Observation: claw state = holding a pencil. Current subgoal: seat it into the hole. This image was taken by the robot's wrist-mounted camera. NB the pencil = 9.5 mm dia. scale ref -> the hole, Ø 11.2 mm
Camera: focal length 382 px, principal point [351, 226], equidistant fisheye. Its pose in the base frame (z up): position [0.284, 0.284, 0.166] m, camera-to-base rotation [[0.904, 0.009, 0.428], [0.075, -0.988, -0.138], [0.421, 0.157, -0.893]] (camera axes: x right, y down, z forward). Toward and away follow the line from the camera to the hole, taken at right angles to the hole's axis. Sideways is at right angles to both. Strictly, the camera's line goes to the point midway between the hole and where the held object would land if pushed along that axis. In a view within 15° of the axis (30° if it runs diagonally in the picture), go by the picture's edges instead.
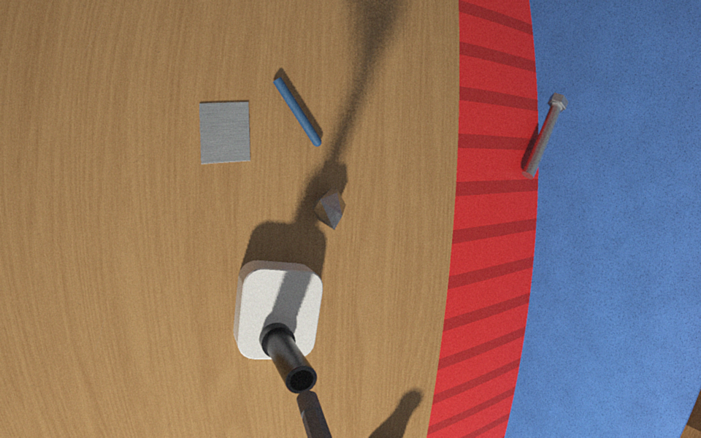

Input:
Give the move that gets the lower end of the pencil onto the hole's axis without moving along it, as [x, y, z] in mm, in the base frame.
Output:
[-0.4, 5.2, 0.0]
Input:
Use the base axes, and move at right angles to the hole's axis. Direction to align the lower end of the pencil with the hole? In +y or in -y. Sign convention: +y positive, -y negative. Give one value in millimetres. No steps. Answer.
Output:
5
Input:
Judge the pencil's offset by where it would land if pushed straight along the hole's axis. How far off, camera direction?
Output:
5 mm too far from the camera.
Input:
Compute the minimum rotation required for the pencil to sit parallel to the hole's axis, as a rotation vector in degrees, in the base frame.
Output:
[-12, 6, 0]
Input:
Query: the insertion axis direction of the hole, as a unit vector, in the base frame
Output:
[0.00, 0.00, -1.00]
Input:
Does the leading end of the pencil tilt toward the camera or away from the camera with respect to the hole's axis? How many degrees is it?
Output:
8° toward
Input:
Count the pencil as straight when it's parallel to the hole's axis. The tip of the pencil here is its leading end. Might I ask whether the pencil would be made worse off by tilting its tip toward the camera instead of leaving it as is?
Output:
Yes
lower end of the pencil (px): [306, 396]
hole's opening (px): [301, 380]
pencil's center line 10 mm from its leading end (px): [311, 412]
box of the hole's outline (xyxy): [289, 370, 313, 390]
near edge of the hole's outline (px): [296, 371]
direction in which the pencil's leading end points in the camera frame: [-0.31, -0.36, 0.88]
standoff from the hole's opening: 6 mm
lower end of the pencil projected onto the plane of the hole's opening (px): [302, 389]
